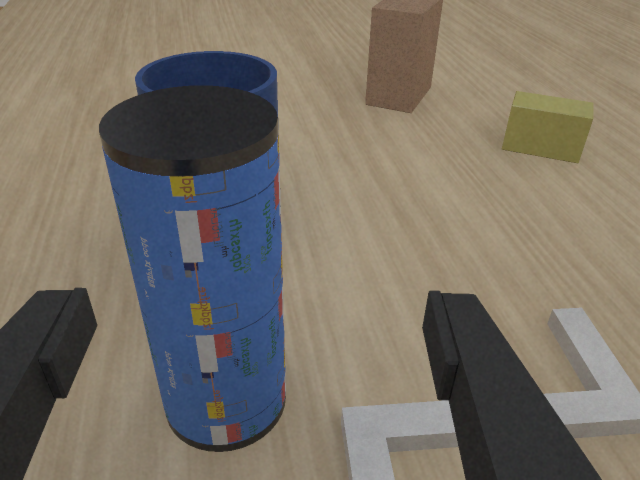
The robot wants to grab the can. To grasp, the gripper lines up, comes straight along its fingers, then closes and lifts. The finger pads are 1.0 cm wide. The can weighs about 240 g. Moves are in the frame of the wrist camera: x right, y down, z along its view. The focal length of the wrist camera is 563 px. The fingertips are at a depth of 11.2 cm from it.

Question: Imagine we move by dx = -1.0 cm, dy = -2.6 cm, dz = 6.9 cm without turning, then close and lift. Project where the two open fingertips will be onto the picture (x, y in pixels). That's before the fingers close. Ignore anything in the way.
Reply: (148, 199) and (353, 202)

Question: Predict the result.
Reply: A finger hits the can on the way in.

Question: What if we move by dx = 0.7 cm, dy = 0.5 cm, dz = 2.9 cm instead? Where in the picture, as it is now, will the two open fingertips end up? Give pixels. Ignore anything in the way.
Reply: (166, 312) and (430, 314)

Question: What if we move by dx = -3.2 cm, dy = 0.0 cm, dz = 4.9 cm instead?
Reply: (50, 285) and (281, 287)

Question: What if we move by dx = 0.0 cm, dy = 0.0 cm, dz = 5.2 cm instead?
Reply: (165, 285) and (391, 286)

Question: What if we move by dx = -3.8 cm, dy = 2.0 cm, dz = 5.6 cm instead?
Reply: (40, 350) and (262, 352)
